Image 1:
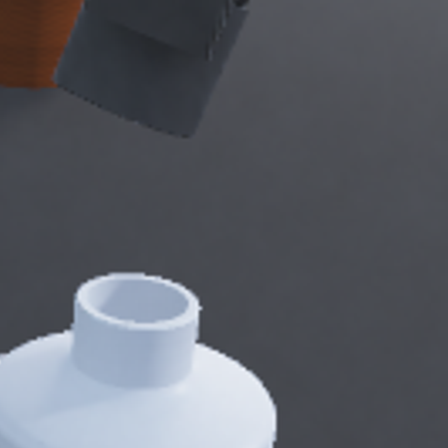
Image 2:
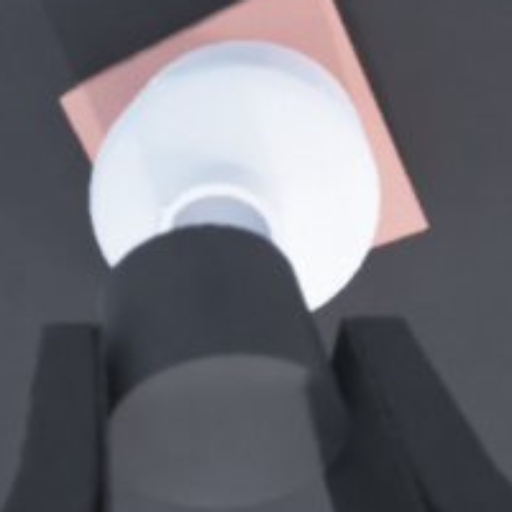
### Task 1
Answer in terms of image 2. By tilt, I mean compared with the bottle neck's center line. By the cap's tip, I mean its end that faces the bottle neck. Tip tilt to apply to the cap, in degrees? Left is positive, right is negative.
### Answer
-16°

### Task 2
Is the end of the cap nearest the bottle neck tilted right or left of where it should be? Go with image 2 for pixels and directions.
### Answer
left

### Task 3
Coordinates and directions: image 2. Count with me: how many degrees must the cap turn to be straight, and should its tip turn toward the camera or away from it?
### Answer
14 degrees, away from the camera.

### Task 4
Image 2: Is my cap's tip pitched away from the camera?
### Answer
No.

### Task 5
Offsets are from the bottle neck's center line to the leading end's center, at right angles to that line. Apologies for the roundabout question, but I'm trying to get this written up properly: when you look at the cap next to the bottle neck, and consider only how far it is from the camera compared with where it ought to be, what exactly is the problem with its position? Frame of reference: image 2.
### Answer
It's too close to the camera

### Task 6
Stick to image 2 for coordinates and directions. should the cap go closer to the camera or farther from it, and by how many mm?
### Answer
farther from the camera, 6 mm
